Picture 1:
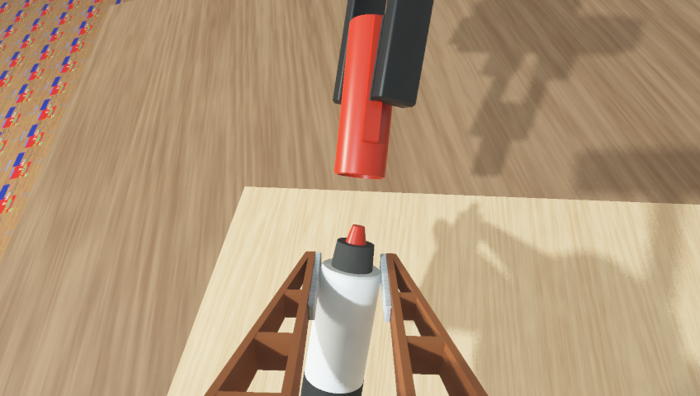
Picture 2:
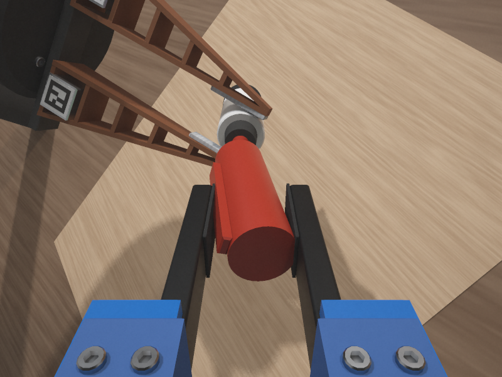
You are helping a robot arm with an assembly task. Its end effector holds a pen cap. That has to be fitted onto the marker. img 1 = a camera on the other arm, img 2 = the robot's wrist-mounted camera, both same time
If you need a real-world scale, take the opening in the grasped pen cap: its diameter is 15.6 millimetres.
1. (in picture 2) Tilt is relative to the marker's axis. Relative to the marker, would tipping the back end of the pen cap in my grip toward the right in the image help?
No
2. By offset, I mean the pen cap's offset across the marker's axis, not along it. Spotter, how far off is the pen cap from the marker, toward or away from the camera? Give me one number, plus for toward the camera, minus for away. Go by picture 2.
+2.8 mm
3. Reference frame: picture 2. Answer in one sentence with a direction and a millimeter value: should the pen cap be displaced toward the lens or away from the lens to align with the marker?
It should be displaced 2.8 mm away from the lens.
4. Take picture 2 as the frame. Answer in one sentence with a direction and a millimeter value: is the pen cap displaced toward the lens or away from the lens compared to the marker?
It is displaced 2.8 mm toward the lens.
